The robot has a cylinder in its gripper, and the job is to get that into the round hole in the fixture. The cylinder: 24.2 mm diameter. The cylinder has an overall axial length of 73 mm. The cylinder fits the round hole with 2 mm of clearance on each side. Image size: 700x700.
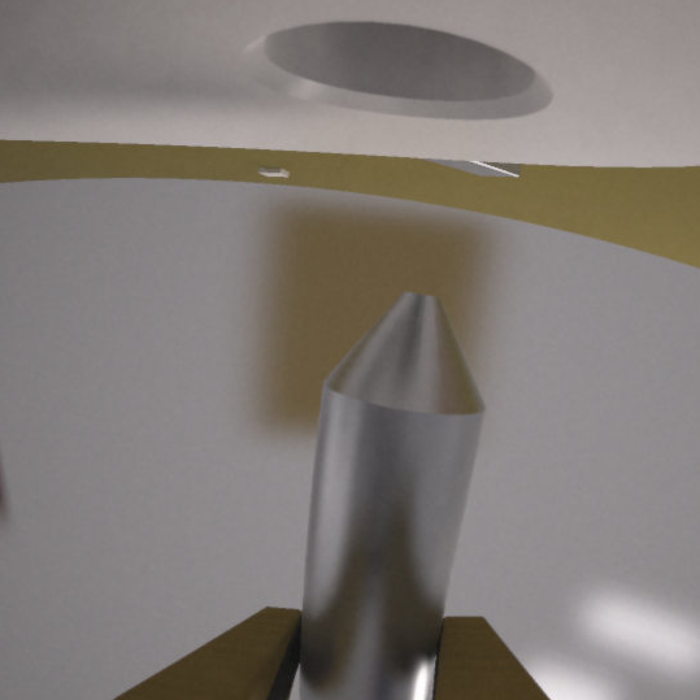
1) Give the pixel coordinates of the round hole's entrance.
[395, 81]
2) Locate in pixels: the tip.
[422, 294]
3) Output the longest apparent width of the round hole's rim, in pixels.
275
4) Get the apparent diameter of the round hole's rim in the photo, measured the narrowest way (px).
78
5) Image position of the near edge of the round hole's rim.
[393, 32]
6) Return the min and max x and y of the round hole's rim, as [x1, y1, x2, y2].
[260, 30, 532, 115]
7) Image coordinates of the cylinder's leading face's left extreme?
[404, 291]
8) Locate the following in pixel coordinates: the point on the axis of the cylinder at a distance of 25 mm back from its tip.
[394, 459]
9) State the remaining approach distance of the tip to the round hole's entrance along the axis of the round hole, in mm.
24 mm
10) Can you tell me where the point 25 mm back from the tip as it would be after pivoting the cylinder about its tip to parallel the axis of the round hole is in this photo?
[402, 455]
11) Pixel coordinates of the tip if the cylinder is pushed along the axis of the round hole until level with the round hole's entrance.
[446, 128]
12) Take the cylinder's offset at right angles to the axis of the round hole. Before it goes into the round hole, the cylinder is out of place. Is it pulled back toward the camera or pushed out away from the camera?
Pushed out
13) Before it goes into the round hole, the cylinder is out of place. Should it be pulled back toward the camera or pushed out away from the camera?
Pulled back
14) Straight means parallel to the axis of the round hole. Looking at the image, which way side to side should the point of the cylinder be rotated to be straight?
Left
